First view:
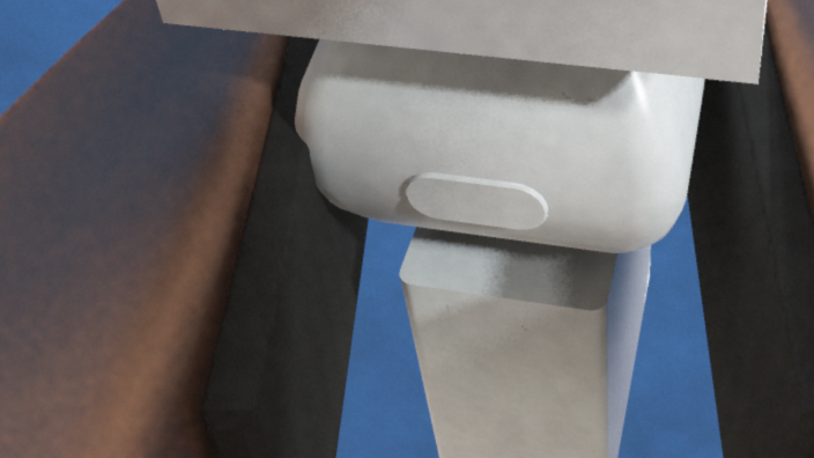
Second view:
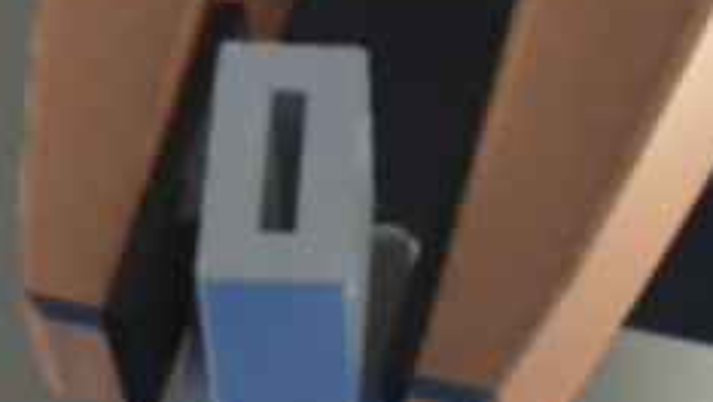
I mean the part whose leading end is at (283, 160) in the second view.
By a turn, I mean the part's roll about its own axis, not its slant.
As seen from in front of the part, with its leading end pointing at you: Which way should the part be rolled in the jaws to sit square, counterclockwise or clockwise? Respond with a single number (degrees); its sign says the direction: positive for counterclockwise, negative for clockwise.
-12.3

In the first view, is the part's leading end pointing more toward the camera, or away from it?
Away

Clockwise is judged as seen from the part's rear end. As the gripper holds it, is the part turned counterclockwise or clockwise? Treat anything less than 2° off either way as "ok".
Clockwise

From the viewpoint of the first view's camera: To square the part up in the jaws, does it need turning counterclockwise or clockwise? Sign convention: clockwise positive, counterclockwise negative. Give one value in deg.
-12.3
